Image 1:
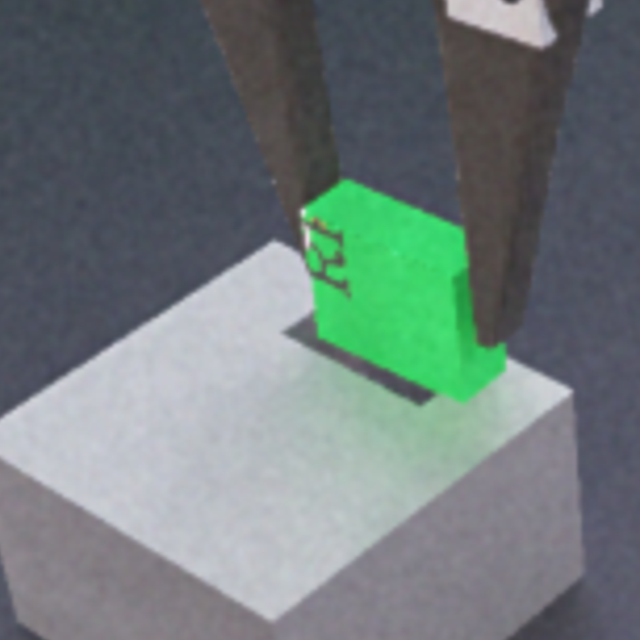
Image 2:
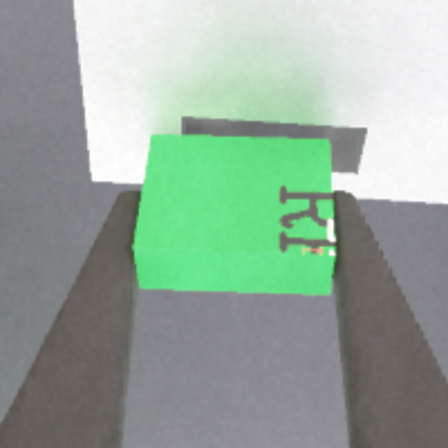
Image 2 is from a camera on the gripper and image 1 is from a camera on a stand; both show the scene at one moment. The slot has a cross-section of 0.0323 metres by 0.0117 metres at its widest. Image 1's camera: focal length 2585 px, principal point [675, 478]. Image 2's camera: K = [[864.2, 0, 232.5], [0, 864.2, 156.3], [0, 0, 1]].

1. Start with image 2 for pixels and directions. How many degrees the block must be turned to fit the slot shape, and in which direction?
3° clockwise
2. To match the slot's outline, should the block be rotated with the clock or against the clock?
with
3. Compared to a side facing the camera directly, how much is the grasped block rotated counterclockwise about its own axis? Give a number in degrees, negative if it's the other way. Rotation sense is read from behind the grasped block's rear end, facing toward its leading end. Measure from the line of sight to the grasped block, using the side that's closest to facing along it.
+2
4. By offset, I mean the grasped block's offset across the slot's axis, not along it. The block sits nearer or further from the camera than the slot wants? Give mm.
Further, 3.1 mm.
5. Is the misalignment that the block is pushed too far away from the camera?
Yes
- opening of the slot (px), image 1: [373, 352]
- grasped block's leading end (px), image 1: [411, 353]
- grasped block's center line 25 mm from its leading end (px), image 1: [397, 228]
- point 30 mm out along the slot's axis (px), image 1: [354, 201]
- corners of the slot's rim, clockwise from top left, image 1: [279, 333], [328, 299], [469, 371], [420, 407]
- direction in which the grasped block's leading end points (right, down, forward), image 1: [0.02, 0.76, 0.65]
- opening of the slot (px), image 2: [272, 146]
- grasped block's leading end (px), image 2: [239, 157]
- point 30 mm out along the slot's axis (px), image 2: [269, 284]
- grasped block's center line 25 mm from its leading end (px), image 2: [234, 270]
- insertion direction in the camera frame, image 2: [0.04, -0.71, 0.70]
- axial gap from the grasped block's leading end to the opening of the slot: 0.2 mm
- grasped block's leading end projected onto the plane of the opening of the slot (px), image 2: [239, 157]
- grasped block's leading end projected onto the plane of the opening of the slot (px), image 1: [411, 354]
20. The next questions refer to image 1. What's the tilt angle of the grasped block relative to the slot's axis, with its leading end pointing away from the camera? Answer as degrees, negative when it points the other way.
0
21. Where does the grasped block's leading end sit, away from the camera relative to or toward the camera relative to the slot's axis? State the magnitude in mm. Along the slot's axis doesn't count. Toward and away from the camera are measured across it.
toward, 1.9 mm
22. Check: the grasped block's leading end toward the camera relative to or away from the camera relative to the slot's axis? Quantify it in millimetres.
toward, 1.9 mm
